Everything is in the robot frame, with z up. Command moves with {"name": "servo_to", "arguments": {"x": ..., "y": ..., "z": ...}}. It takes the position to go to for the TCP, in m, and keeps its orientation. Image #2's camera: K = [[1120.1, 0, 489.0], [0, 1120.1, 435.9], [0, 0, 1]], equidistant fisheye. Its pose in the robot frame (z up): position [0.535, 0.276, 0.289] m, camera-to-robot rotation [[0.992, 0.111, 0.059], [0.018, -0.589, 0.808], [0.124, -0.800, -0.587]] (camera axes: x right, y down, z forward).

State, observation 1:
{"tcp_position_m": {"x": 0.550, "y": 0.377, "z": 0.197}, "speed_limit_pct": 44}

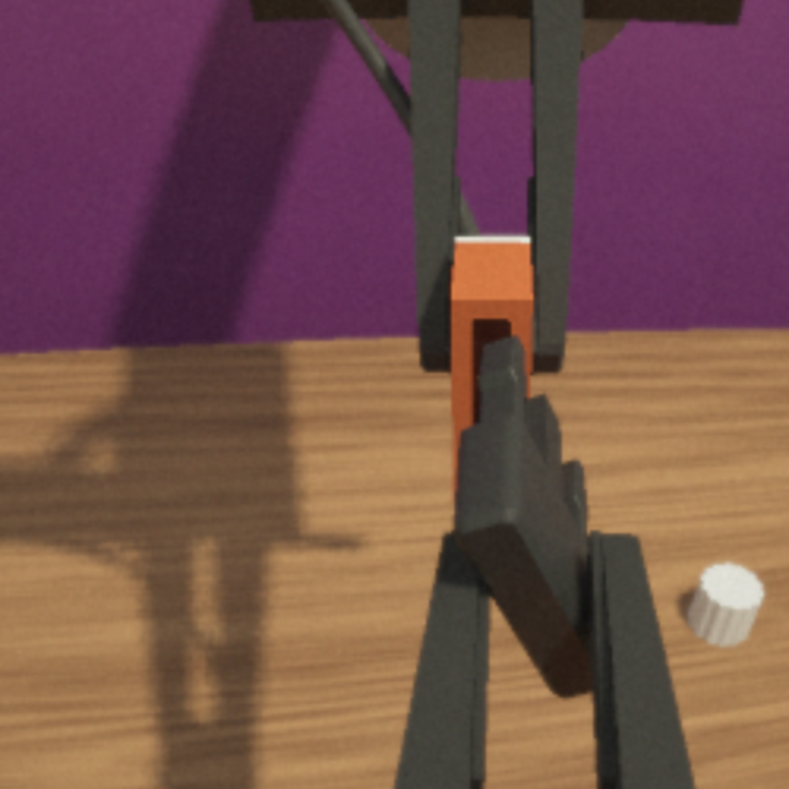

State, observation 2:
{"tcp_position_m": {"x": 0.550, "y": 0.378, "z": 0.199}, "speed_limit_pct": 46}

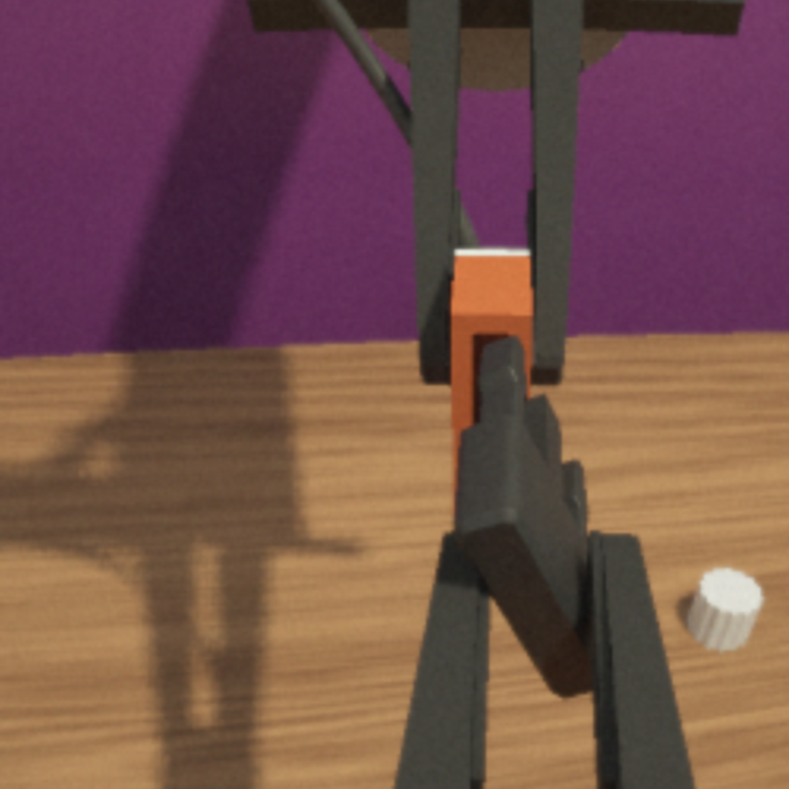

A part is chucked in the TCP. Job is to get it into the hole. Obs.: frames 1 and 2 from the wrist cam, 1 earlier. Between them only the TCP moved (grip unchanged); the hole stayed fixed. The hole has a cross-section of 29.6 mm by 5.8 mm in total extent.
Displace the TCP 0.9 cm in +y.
{"name": "servo_to", "arguments": {"x": 0.550, "y": 0.387, "z": 0.199}}
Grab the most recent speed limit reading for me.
46%
